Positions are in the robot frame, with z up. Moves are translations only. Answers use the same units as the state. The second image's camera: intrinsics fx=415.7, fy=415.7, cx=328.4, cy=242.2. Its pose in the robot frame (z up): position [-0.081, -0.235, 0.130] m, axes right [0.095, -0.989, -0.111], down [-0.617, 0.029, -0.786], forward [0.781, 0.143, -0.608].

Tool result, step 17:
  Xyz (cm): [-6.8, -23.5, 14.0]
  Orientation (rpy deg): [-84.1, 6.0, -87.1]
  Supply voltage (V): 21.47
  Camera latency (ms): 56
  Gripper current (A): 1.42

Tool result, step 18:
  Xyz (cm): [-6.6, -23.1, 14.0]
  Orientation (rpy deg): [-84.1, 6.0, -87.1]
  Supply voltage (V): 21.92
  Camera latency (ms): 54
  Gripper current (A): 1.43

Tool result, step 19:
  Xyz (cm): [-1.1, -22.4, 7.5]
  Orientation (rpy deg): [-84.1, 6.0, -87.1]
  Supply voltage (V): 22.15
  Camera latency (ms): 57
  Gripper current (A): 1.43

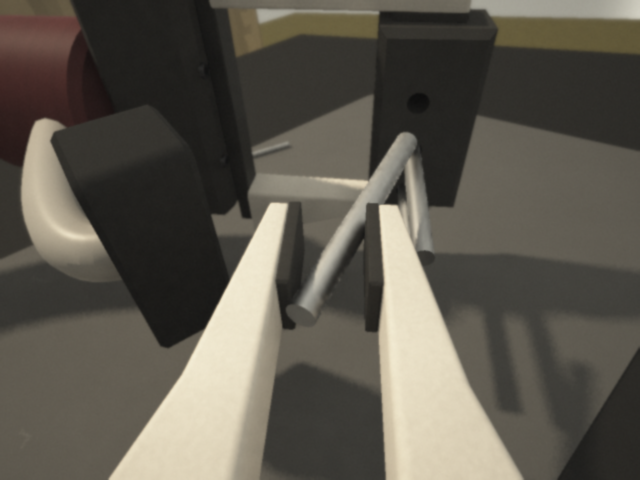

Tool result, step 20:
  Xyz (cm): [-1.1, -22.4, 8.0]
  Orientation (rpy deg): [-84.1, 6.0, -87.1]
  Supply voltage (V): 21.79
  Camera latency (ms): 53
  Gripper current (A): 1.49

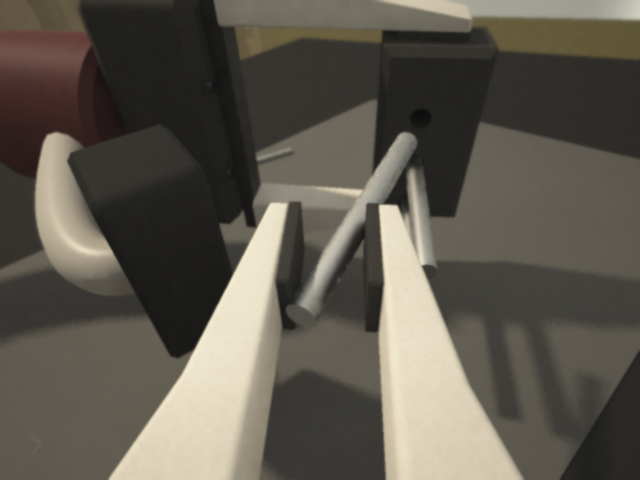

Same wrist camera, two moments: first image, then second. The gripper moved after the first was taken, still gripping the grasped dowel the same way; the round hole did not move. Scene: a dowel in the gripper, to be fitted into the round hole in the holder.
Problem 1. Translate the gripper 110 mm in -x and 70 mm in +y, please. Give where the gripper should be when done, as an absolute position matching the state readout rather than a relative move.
[-12.1, -15.4, 8.0]

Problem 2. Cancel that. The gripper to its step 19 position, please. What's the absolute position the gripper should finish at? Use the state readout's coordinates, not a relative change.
[-1.1, -22.4, 7.5]
